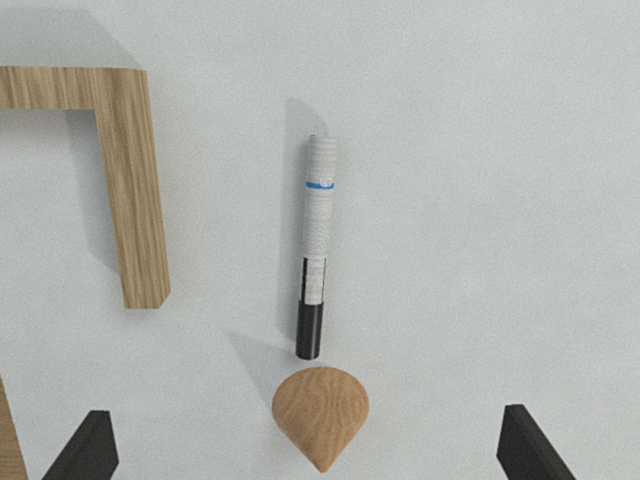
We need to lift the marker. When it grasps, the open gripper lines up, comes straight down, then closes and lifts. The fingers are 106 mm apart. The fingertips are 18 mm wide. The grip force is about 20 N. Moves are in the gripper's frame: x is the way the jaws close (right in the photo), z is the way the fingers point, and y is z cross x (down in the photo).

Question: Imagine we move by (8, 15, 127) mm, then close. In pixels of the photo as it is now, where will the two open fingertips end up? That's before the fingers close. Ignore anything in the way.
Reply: (230, 287) and (414, 286)

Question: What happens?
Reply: The fingers miss it, and close on air.

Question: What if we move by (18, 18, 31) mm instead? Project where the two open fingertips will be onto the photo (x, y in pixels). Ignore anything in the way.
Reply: (211, 409) and (503, 405)

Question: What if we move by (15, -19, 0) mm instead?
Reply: (162, 377) and (565, 373)

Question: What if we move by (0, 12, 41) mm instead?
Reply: (168, 378) and (448, 375)
